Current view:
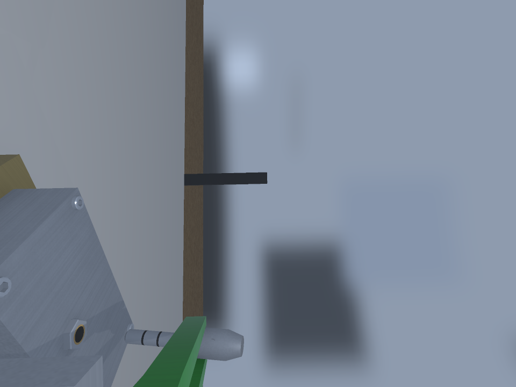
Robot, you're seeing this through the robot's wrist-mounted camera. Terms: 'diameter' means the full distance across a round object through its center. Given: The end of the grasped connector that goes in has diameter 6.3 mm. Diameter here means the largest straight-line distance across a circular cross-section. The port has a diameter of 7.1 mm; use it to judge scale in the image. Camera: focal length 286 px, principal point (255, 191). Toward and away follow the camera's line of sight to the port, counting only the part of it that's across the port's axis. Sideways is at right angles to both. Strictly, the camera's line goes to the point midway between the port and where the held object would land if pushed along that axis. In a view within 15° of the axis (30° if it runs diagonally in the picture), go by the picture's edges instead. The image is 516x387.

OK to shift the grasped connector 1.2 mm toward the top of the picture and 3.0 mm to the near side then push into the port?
Not yet. Swing the grasped connector's rear end 5.2 deg toward the top of the picture and 6.4 deg to the far side, pivoting on its tip. Then make that move, and push it straight in.
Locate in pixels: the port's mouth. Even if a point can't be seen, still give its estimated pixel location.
(79, 334)
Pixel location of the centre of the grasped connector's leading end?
(127, 336)
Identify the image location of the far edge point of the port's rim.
(83, 334)
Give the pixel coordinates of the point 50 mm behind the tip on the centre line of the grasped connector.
(228, 344)
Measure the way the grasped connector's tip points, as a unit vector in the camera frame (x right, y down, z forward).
[-0.99, -0.01, 0.14]
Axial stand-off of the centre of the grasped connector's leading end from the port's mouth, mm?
21.7 mm
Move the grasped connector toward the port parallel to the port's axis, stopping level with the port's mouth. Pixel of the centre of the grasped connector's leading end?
(82, 337)
